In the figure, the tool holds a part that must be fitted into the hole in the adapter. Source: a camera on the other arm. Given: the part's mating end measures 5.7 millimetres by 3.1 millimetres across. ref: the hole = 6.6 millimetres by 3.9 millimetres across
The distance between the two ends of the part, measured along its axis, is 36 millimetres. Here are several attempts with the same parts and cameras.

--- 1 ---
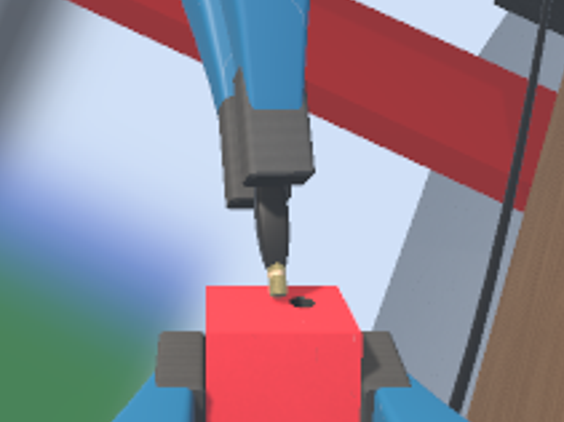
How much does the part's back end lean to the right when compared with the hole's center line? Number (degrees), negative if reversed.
-6.4
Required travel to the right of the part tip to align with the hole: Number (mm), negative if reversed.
+4.0
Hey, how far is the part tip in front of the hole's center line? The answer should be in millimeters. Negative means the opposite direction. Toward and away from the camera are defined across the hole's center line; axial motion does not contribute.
+0.5
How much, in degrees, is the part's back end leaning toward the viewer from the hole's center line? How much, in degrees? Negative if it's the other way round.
-22.8
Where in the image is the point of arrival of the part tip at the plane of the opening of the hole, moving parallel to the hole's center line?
(278, 302)

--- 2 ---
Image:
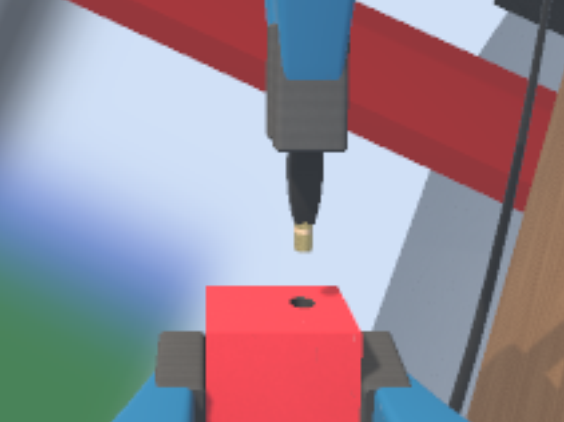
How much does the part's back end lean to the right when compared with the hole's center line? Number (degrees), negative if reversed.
0.0
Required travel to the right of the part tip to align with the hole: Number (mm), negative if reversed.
0.0
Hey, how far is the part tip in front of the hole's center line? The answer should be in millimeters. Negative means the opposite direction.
0.0
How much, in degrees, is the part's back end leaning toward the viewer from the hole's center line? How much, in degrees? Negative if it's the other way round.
0.0
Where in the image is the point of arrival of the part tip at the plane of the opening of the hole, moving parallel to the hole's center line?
(302, 302)

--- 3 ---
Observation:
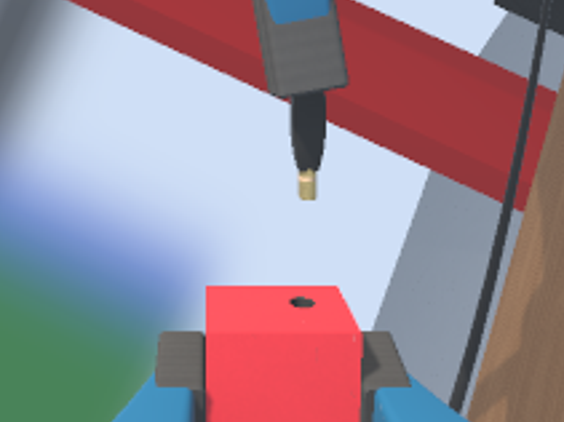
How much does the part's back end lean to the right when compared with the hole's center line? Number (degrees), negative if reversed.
-1.1
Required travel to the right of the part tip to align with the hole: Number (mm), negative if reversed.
-0.6
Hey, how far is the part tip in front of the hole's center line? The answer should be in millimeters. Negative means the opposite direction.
-1.7
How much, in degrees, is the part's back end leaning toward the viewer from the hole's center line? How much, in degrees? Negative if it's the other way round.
+0.4
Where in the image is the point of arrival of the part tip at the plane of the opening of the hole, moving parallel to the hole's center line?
(305, 299)

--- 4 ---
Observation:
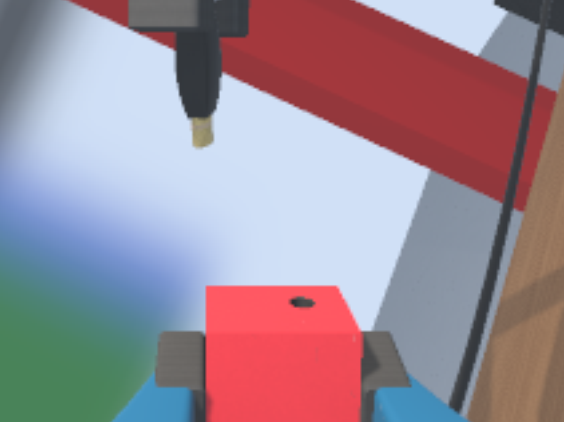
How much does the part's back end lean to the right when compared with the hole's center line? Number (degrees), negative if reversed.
-2.5
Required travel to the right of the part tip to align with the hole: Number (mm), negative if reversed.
+16.8
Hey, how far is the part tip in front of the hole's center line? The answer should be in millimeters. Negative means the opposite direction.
+2.1
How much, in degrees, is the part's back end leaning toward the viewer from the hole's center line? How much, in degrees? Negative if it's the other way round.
+9.5
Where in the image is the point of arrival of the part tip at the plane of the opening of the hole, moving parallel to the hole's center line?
(203, 304)

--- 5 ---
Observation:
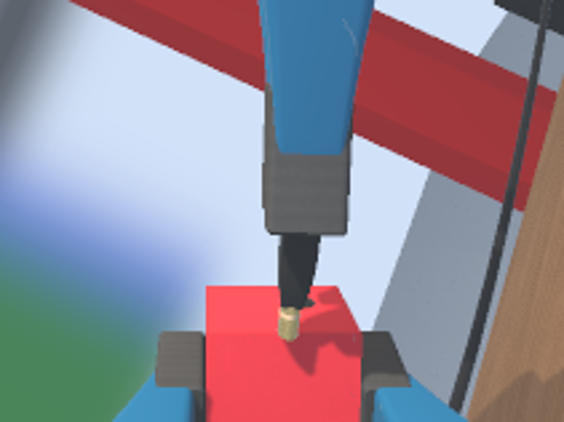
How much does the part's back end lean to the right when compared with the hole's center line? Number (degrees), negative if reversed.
+6.3
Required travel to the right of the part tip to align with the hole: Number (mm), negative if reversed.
+2.3
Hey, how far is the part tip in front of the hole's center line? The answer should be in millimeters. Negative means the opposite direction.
+18.5
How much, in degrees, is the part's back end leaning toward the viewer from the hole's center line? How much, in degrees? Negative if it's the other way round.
+0.2
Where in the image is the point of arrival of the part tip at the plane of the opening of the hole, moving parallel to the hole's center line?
(287, 336)
